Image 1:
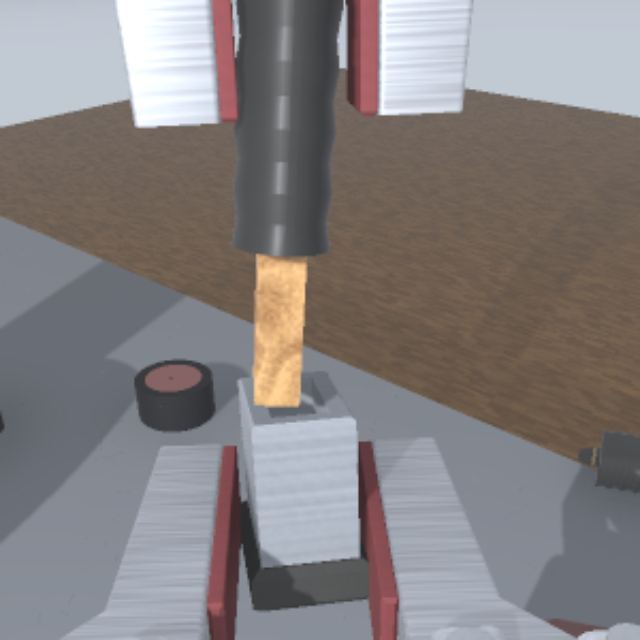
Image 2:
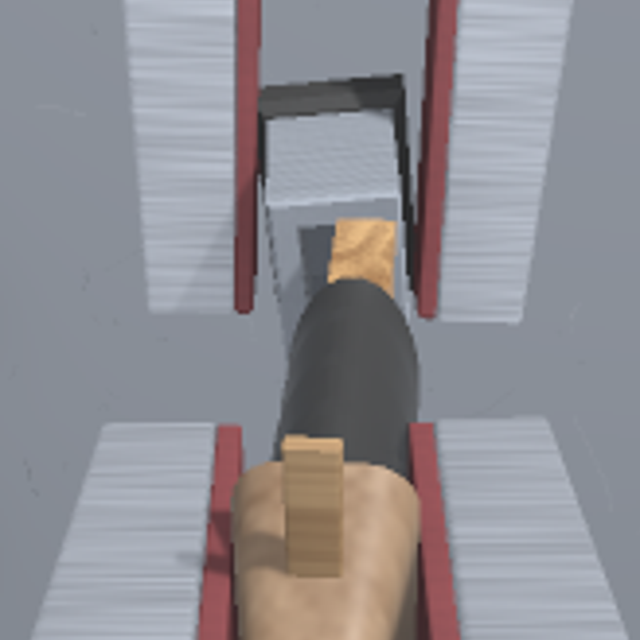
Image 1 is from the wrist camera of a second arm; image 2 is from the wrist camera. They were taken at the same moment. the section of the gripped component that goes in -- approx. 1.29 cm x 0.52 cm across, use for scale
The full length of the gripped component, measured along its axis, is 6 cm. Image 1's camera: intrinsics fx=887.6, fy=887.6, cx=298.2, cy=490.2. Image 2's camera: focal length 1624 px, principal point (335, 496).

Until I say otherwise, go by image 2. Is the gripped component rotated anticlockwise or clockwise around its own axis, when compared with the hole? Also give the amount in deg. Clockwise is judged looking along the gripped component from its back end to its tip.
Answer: Clockwise, 5°
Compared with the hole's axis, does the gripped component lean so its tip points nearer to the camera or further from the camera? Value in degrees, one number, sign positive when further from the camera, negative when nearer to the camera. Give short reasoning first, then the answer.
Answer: If it were straight, the gripped component would be seen about 30° from end-on
It's seen about 32° from end-on
Its back end leans 32 - 30 = 2° further from the camera, so its tip points nearer to the camera
=> -2
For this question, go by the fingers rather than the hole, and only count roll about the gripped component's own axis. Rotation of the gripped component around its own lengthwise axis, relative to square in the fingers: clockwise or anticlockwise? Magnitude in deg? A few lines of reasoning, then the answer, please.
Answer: Across its tip, its midline runs from (339, 277) to (393, 278)
Square in the fingers, that would run from (339, 277) to (393, 278)
So it's rolled about 0°
=> 0°
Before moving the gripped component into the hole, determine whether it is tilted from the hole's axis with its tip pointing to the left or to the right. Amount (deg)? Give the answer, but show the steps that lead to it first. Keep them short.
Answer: Tip at (366, 278)
30 mm back along its center line: (342, 485)
If it were straight, that would be at (380, 471)
The difference has a component of 39.4 px to the left
At about 13.04 px/mm, that's 39.4 / 13.04 = 3.0 mm
Its back end leans asin(3.0 / 30) = 6° that way, so its tip points to the right
=> Right, 6°
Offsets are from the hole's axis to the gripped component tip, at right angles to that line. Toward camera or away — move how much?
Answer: 2.4 mm away from the camera.
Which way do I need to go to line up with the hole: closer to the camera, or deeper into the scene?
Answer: Deeper into the scene.
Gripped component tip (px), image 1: (275, 392)
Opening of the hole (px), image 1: (292, 396)
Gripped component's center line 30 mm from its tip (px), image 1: (285, 122)
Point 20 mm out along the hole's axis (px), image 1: (283, 229)
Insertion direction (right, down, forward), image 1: [0.05, 0.91, 0.41]
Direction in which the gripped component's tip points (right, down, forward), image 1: [-0.05, 0.93, 0.36]
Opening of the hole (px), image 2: (342, 294)
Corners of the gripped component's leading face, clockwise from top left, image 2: (339, 218), (394, 220), (392, 334), (340, 332)
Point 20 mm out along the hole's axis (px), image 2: (348, 415)
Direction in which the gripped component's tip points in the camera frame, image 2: [0.08, -0.64, 0.77]
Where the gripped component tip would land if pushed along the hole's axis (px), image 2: (366, 270)
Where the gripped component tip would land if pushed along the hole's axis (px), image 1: (275, 403)
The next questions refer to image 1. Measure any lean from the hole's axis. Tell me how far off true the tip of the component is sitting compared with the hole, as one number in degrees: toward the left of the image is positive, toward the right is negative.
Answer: 6°
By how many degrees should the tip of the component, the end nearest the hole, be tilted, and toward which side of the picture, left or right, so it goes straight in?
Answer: 6° to the right
